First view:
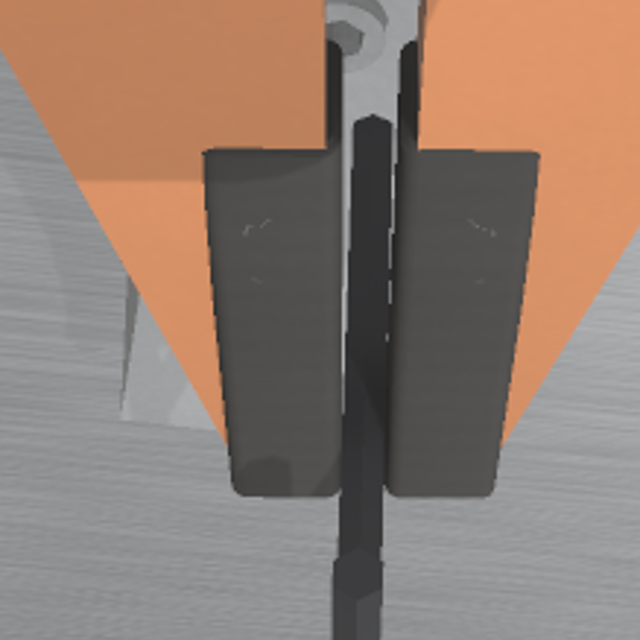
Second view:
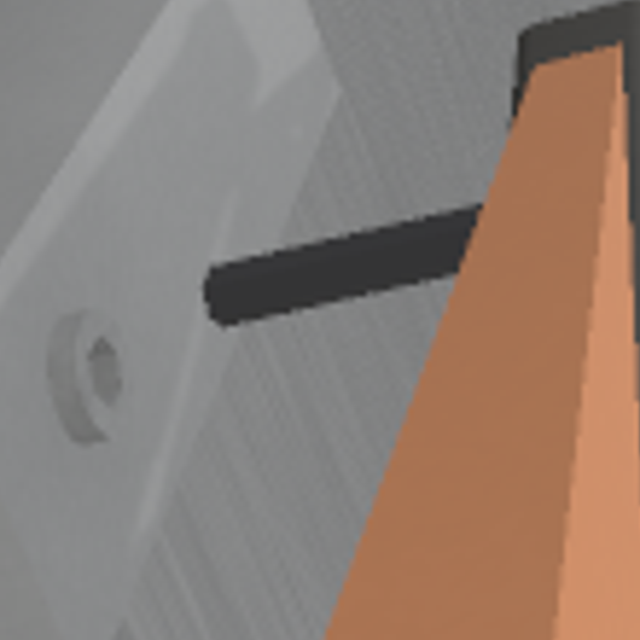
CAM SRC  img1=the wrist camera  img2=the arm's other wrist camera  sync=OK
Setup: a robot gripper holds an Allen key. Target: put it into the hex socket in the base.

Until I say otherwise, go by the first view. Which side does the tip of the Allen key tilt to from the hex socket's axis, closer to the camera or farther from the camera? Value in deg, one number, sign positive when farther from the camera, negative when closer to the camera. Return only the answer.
1

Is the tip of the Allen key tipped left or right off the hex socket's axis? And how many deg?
1 degree right

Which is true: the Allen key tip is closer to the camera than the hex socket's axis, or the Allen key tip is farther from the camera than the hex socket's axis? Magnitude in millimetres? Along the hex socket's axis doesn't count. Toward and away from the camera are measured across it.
0 mm

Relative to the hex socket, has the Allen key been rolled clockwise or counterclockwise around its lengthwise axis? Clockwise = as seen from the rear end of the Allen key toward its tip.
counterclockwise

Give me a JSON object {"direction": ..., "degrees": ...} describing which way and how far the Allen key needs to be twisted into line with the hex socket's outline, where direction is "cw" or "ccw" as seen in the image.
{"direction": "cw", "degrees": 11}

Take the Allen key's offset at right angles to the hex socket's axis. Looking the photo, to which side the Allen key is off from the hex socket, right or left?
Right

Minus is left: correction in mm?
-2 mm
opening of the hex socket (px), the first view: [337, 40]
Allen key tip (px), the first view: [373, 128]
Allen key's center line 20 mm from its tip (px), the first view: [365, 381]
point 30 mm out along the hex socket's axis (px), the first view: [333, 422]
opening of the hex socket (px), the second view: [105, 371]
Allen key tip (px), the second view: [213, 297]
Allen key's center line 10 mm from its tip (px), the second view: [398, 255]
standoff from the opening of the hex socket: 7 mm
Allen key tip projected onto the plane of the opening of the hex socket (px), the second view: [88, 330]
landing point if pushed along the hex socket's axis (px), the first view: [373, 45]

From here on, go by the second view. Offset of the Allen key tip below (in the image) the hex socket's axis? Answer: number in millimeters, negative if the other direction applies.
-2

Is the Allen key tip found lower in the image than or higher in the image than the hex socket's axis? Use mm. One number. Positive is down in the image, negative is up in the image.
-2
